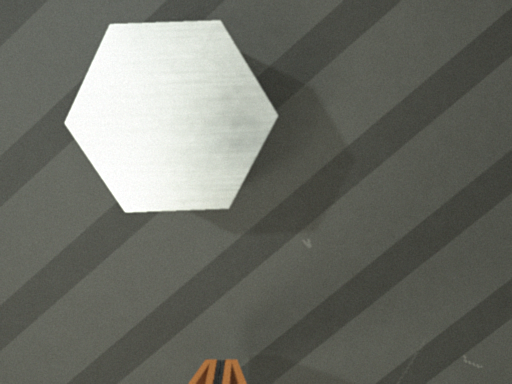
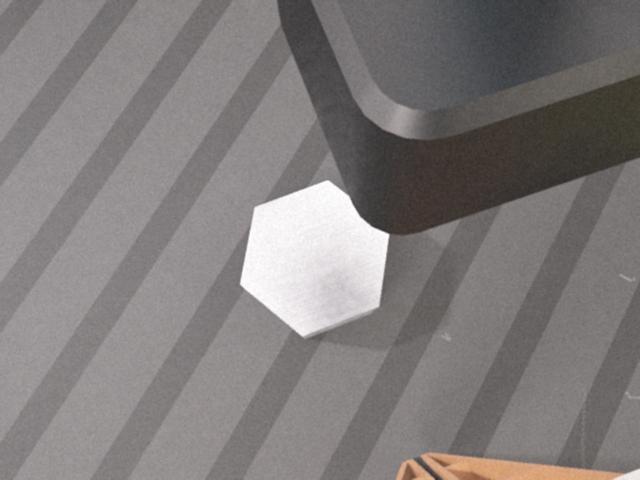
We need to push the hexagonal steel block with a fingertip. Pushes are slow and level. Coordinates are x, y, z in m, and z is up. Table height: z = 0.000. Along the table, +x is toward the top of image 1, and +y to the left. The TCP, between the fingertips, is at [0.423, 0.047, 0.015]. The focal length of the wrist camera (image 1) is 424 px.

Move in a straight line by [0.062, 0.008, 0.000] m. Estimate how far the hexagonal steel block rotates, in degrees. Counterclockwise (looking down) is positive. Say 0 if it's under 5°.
0
